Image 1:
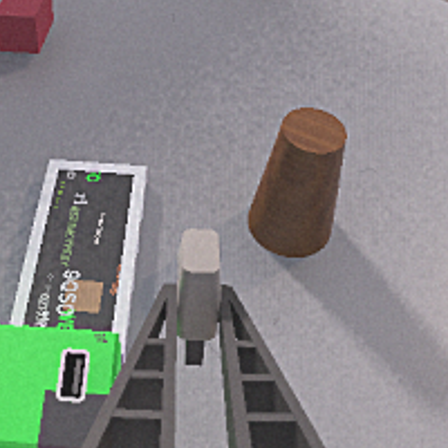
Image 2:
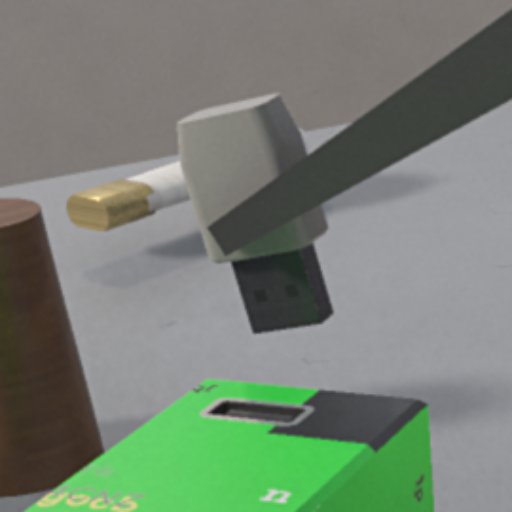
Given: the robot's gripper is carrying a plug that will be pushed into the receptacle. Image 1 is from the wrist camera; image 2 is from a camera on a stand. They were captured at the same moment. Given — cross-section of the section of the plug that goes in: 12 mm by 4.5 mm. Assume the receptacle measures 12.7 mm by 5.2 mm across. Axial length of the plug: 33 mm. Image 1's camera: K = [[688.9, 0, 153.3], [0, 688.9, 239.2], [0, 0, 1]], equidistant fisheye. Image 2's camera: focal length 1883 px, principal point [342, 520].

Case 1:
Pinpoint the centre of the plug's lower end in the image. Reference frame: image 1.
[193, 348]
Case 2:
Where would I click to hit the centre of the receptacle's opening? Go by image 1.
[73, 374]
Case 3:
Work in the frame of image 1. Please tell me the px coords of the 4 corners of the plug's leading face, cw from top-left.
[185, 330], [202, 331], [202, 366], [184, 365]
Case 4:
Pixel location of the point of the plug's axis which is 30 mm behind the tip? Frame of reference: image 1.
[200, 259]
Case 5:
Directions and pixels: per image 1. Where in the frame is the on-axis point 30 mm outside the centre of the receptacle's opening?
[62, 311]
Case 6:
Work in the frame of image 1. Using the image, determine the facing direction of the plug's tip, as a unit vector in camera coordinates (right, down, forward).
[-0.01, 0.77, 0.64]
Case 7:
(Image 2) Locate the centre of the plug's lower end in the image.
[293, 324]
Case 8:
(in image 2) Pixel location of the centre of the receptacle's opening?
[256, 411]
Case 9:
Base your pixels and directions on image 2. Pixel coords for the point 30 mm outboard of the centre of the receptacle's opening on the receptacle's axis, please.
[234, 190]
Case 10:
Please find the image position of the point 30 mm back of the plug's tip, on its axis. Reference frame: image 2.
[233, 127]
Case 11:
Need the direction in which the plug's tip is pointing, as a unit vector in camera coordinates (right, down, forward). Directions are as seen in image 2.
[0.27, 0.90, 0.34]
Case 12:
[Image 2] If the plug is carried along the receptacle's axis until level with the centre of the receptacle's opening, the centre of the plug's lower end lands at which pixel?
[294, 333]
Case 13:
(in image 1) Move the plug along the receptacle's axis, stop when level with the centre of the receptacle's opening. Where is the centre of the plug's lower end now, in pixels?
[193, 350]
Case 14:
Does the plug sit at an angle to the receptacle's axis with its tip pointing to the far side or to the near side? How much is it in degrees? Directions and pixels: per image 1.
Near side, 12°
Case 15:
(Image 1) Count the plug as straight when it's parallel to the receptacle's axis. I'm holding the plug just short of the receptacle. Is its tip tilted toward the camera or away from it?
Toward the camera.
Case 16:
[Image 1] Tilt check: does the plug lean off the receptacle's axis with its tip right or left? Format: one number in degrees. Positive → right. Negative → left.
1
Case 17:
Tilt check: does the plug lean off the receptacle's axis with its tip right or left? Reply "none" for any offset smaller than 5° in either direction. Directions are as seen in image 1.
none
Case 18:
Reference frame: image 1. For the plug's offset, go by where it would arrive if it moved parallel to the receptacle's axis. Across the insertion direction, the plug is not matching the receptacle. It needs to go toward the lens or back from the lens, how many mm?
Toward the lens, 6.8 mm.
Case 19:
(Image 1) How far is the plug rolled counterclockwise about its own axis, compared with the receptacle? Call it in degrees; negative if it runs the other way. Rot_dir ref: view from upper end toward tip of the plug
1
